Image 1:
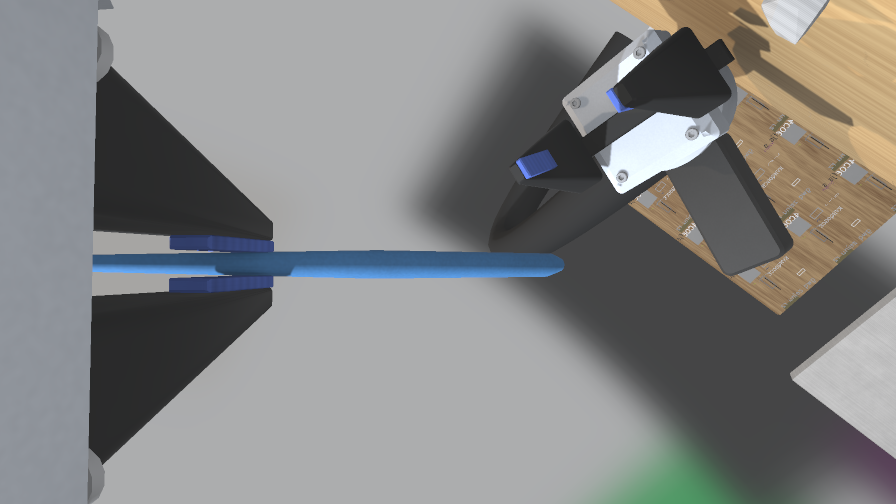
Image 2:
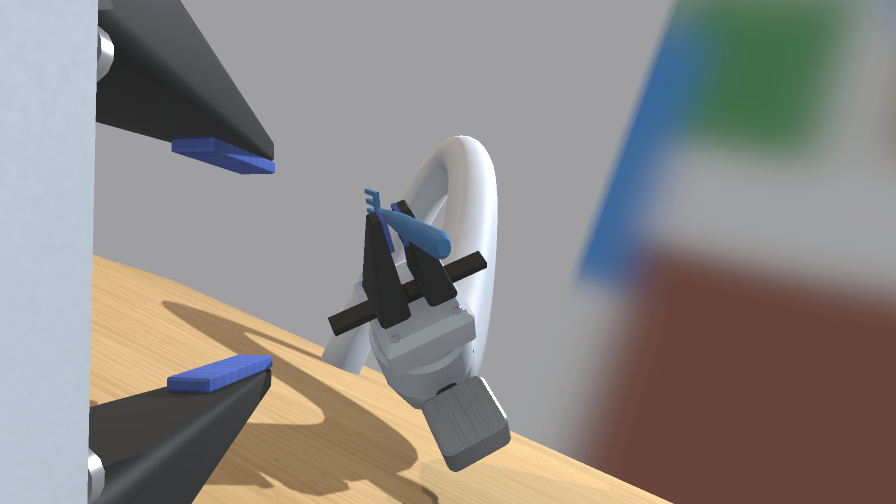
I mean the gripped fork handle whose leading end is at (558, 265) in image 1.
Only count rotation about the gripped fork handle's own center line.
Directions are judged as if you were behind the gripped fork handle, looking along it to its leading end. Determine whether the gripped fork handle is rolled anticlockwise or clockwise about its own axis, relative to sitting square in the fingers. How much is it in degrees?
Anticlockwise, 15°

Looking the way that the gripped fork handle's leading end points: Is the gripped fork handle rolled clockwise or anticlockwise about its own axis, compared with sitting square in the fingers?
Anticlockwise

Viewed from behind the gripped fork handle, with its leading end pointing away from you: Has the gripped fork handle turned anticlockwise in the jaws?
Yes

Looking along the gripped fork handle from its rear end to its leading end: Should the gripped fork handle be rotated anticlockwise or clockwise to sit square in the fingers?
Clockwise
